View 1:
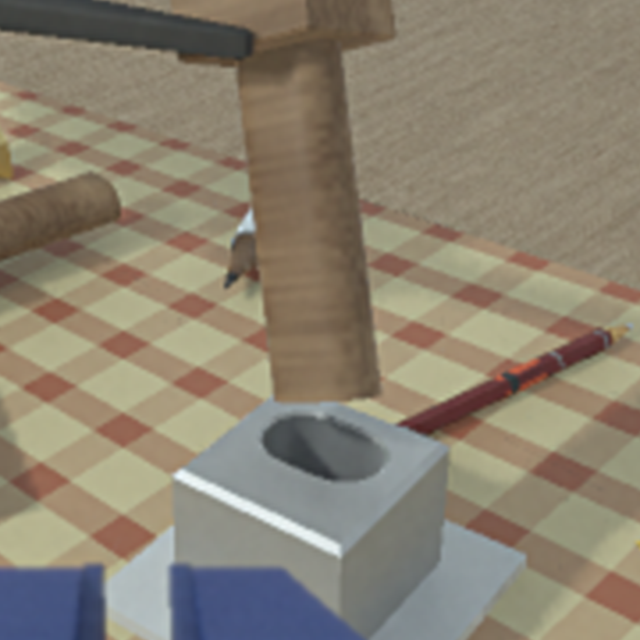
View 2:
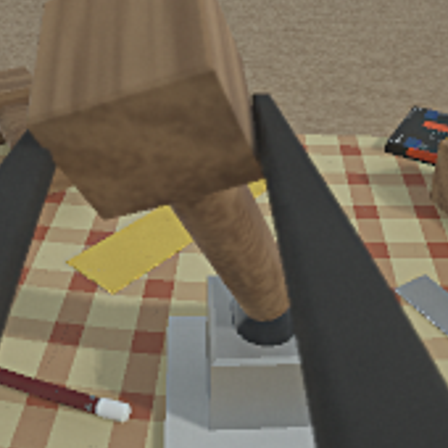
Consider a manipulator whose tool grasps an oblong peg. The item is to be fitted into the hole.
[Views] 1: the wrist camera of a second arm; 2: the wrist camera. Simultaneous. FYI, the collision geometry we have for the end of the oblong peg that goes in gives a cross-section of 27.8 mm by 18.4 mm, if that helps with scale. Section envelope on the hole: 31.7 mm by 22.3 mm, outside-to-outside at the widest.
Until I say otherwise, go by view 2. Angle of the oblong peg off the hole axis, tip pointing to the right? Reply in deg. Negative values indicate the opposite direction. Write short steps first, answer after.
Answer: Tip at [264, 284]
50 mm back along its center line: [222, 214]
If it were straight, that would be at [274, 162]
The difference has a component of 45.7 px to the left
At about 3.34 px/mm, that's 45.7 / 3.34 = 13.7 mm
Its upper end leans asin(13.7 / 50) = 16° that way, so its tip points to the right
Answer: 16
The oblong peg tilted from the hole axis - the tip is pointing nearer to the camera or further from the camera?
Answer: Further
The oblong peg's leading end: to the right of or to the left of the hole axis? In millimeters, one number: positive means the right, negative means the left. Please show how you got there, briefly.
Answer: Tip at [264, 284], hole at [265, 313]
Gap along the axis ≈ 13.9 mm
Pushed straight in, it lands at [261, 313]
Its miss has a component of 3.1 px to the left
Scale that way ≈ 2.77 px/mm
Offset = 3.1 / 2.77 = 1.1 mm
Answer: -1.1
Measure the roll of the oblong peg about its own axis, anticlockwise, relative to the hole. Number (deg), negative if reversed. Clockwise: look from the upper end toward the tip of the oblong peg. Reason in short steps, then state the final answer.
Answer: Across its tip, its midline runs from [239, 290] to [290, 278]
Matched to the hole, that would run from [239, 290] to [290, 278]
So it's rolled about 0°
Answer: 0
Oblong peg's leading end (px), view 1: [327, 397]
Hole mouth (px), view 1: [322, 444]
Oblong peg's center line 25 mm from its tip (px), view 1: [315, 298]
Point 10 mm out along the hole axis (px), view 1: [323, 412]
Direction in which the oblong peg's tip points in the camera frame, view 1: [0.11, 0.99, -0.04]
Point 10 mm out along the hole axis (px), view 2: [266, 293]
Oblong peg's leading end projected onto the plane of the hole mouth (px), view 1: [325, 443]
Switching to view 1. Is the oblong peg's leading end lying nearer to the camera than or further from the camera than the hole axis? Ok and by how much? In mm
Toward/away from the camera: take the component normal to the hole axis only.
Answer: 0.9 mm further
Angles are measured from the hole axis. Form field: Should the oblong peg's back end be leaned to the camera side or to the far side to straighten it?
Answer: The back end should be leaned 29° to the camera side.
